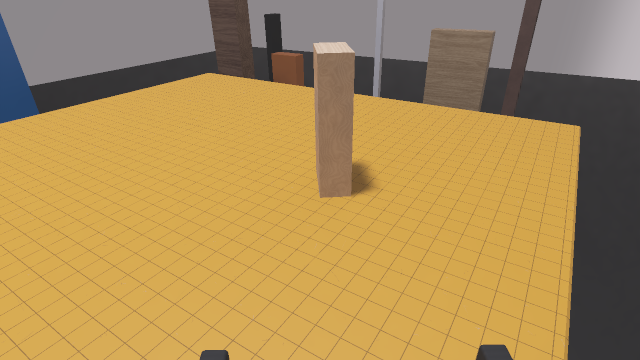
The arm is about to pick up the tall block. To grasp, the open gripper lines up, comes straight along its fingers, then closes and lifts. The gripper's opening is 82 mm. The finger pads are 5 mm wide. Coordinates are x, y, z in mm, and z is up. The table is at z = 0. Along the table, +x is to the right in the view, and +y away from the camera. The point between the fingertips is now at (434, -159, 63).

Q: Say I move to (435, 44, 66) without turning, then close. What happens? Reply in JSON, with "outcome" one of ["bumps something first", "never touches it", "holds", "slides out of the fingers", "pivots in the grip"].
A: {"outcome": "never touches it"}
